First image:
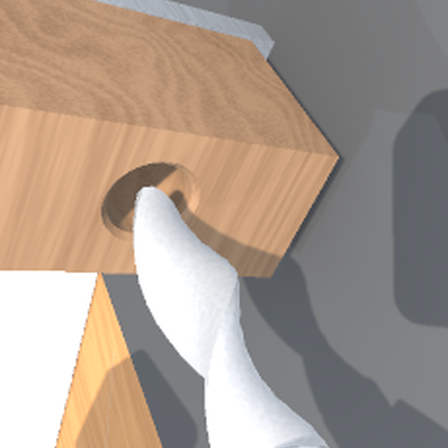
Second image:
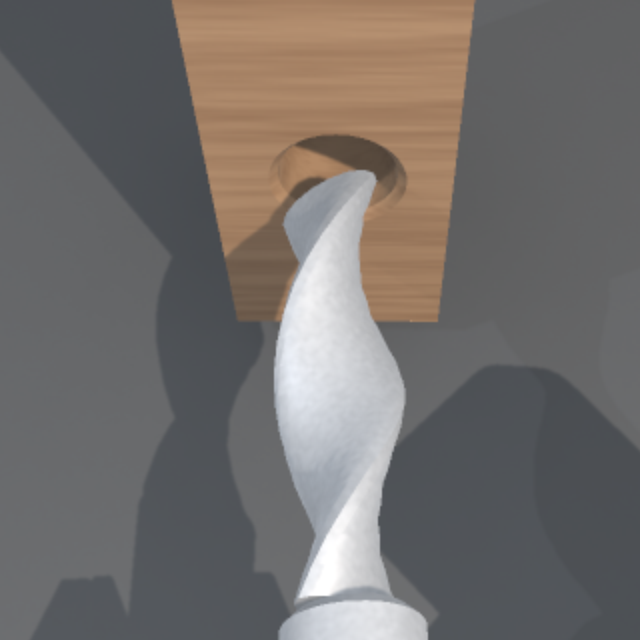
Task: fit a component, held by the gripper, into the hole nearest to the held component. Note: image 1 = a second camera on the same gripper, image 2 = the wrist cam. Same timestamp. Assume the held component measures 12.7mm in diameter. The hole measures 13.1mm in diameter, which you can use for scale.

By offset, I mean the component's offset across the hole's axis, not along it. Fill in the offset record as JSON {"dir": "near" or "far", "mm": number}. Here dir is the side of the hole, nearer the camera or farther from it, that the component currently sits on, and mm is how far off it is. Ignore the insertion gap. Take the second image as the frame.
{"dir": "far", "mm": 0.8}
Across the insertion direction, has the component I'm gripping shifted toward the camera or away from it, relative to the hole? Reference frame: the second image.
It has shifted away from the camera.
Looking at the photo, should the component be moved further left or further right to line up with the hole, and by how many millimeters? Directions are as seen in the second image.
Further right, 0.9 mm
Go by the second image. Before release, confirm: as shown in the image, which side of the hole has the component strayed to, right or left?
Left
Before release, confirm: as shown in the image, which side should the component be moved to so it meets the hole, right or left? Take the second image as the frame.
Right
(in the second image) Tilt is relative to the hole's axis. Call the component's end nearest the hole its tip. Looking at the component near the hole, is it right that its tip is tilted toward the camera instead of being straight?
No
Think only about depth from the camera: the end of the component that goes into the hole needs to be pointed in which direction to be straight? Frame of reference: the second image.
Toward the camera
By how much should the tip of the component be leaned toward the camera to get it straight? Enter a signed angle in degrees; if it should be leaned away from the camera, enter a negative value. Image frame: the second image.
6.9°
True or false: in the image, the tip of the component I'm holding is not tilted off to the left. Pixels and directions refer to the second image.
False
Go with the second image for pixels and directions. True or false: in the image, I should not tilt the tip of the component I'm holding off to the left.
True
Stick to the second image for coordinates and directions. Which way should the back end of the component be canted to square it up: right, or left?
It should be canted left.
